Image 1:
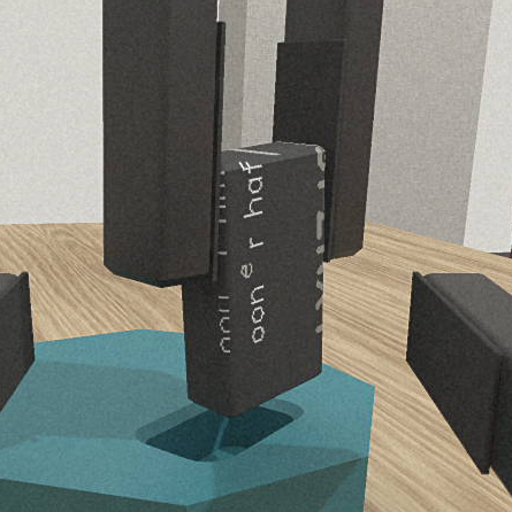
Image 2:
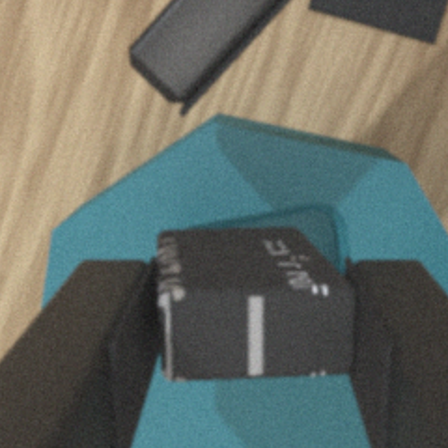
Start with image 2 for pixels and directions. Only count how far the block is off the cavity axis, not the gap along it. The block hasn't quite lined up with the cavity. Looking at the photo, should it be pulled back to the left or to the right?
It should be pulled back to the right.
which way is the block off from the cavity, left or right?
left
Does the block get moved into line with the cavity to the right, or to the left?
right
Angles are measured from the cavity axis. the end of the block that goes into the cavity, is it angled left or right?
left
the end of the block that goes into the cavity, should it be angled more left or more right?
right
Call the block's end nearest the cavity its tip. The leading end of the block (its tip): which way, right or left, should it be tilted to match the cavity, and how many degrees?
Right, 7°
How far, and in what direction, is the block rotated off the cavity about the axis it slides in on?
11 degrees clockwise
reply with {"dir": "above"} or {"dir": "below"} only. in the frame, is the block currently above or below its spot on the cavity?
{"dir": "above"}
